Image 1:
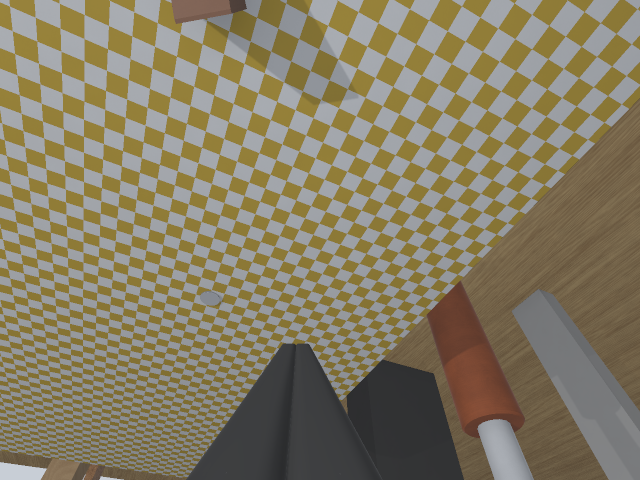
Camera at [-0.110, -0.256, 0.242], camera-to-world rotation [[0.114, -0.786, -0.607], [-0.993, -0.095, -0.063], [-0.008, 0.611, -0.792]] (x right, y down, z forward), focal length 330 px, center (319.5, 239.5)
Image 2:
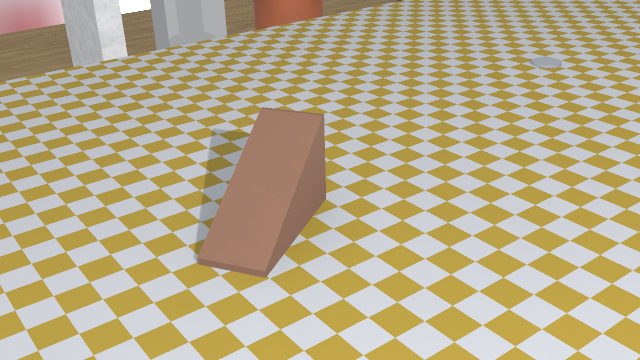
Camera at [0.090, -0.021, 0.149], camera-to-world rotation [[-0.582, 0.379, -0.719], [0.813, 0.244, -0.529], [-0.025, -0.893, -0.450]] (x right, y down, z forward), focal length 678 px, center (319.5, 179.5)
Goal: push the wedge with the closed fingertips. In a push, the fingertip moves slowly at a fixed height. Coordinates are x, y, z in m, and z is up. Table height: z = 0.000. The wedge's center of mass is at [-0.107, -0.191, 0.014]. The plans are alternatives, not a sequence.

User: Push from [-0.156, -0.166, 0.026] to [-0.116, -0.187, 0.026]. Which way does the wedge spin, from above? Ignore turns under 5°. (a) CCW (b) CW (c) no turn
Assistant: a

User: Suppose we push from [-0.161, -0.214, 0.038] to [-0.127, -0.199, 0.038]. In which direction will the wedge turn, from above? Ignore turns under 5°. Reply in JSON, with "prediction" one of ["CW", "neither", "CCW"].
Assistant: {"prediction": "neither"}
